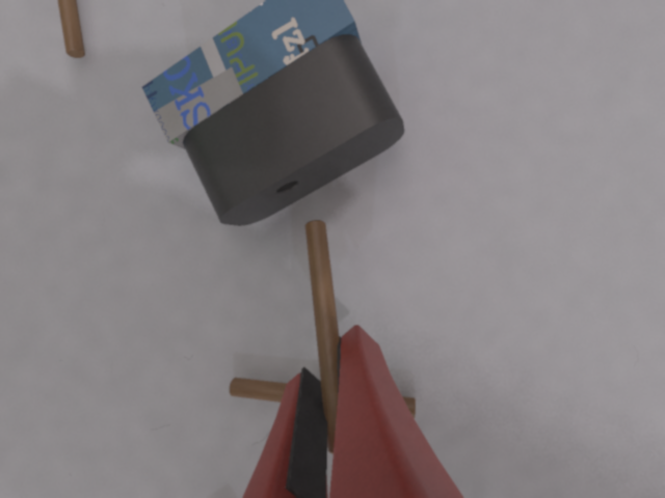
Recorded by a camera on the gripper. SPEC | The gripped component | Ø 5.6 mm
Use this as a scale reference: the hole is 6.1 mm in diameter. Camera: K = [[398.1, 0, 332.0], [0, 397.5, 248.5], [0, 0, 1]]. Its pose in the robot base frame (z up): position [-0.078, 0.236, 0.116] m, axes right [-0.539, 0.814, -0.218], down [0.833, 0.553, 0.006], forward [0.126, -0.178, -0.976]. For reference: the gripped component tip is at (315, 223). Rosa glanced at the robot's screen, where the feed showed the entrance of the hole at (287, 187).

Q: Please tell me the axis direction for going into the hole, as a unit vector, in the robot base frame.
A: [-0.49, -0.87, 0.00]
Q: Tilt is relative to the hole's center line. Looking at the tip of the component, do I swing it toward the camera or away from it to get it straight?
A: Toward
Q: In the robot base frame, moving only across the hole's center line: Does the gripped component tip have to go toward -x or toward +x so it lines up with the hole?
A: +x
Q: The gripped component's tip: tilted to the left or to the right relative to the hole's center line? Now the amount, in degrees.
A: right, 19°
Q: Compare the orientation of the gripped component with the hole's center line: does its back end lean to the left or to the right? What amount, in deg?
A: left, 19°
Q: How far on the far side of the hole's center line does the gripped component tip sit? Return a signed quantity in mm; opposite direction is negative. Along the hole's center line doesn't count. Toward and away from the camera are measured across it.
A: 4.0
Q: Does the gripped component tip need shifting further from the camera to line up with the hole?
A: no
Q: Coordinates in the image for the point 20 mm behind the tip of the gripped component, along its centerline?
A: (323, 297)
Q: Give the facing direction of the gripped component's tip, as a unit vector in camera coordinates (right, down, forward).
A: [-0.12, -0.94, 0.31]
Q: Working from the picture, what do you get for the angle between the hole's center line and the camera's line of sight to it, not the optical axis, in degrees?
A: 74°
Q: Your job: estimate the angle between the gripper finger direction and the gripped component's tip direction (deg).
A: 57°
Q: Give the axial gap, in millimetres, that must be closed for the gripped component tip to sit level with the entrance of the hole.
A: 11.0 mm
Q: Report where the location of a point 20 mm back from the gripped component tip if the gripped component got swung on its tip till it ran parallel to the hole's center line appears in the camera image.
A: (349, 290)
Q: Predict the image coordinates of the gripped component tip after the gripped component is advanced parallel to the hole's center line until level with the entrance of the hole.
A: (297, 187)
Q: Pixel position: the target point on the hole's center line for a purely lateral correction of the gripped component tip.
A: (306, 224)
